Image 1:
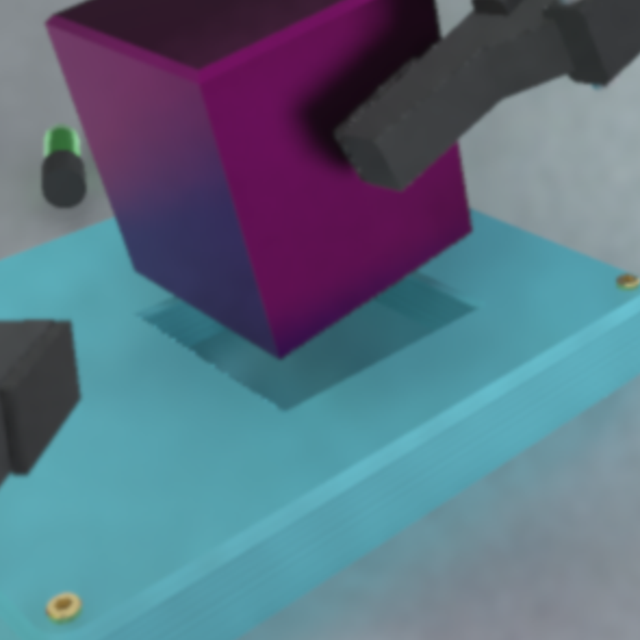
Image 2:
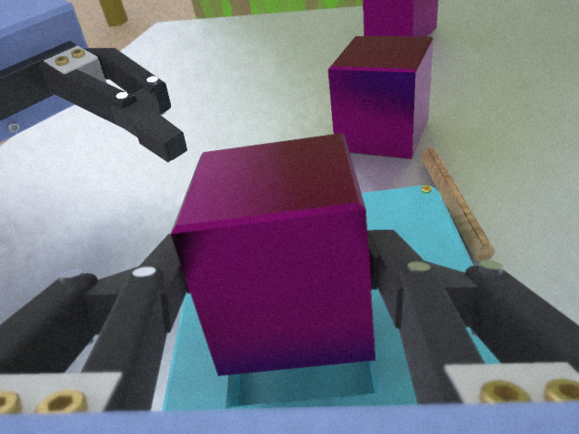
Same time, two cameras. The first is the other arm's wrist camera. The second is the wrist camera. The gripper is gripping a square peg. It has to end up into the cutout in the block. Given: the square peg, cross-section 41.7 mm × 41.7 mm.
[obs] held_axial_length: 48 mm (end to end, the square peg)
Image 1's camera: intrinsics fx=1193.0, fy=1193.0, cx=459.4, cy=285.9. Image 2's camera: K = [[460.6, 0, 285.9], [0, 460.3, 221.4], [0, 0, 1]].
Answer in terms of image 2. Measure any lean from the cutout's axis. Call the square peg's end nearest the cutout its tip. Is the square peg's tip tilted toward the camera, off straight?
Yes.

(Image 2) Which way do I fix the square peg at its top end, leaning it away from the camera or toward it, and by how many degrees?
Toward the camera, 8.1°
